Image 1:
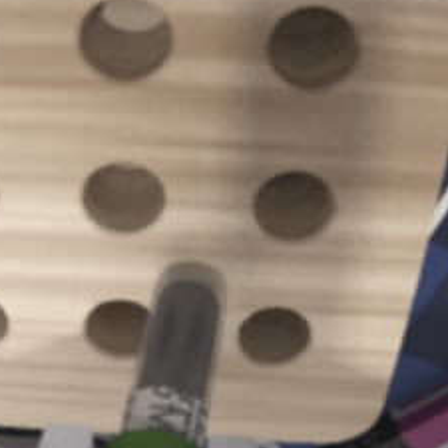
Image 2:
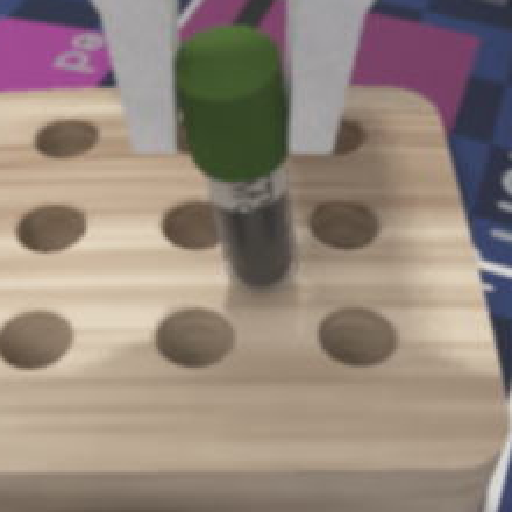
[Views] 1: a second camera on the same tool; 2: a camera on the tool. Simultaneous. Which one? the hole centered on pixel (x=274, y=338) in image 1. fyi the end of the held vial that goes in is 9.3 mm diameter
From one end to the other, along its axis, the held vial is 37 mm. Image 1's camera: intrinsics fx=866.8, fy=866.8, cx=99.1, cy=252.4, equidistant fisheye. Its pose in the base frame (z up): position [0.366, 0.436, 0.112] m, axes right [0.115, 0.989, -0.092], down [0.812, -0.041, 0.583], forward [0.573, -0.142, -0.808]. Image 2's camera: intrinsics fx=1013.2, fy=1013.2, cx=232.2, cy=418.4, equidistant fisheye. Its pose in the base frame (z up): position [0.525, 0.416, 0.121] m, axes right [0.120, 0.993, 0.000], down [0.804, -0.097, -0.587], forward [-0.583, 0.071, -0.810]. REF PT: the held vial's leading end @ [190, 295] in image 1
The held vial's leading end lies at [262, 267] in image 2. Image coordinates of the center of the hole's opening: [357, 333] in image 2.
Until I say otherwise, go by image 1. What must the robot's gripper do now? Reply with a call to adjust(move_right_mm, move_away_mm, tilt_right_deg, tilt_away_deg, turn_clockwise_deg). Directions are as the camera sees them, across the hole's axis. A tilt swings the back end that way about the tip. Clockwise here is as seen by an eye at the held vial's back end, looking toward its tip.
adjust(10.6, 10.3, 8, -8, 0)
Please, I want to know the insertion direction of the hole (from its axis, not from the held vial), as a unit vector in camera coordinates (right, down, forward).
[0.09, -0.58, 0.81]
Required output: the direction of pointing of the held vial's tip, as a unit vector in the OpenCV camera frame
[0.22, -0.70, 0.69]
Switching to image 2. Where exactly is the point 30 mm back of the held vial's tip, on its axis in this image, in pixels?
[233, 108]
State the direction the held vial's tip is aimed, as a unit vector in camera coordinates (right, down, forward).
[0.13, 0.44, 0.89]
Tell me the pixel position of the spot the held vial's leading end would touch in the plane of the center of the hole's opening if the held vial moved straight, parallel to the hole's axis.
[262, 282]
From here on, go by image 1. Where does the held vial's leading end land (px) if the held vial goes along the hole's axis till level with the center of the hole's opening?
[190, 281]
